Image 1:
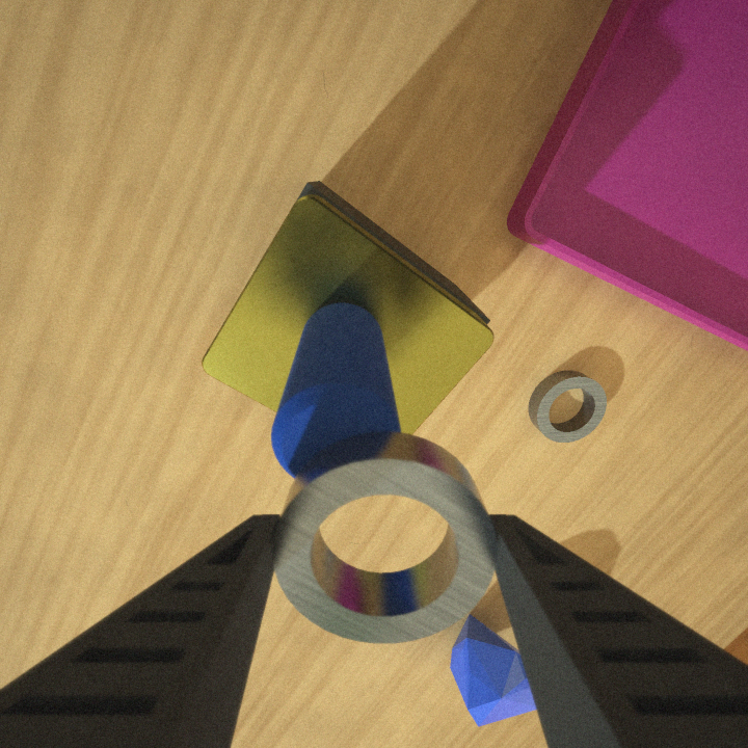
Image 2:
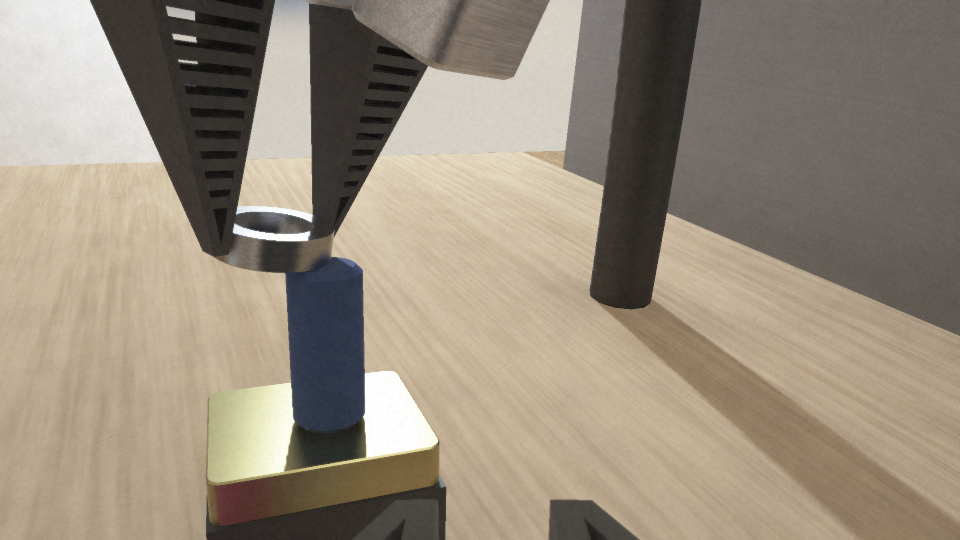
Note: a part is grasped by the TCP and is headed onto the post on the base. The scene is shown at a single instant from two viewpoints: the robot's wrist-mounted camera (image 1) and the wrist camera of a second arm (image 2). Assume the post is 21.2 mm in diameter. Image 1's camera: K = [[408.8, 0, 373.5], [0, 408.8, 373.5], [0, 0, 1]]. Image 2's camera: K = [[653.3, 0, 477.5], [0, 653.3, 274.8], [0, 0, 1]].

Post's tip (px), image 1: (336, 448)
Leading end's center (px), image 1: (383, 520)
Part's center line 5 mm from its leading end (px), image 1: (384, 540)
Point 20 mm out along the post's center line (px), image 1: (330, 552)
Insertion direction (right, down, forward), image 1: [-0.05, -0.43, 0.90]
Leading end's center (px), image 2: (271, 253)
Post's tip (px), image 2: (324, 264)
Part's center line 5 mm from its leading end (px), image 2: (272, 235)
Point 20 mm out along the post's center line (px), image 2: (321, 193)
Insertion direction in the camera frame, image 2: [-0.03, 0.96, 0.27]
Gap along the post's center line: 3 mm
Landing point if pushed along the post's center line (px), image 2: (271, 262)
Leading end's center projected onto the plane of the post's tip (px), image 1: (382, 508)
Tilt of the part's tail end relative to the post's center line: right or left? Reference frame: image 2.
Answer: Right
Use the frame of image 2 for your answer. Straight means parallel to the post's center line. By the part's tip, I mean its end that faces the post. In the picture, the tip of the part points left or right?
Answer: left
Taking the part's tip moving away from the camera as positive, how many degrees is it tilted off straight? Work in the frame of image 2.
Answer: 4°
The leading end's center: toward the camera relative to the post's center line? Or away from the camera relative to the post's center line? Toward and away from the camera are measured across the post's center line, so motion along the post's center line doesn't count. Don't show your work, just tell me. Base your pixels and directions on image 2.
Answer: Away
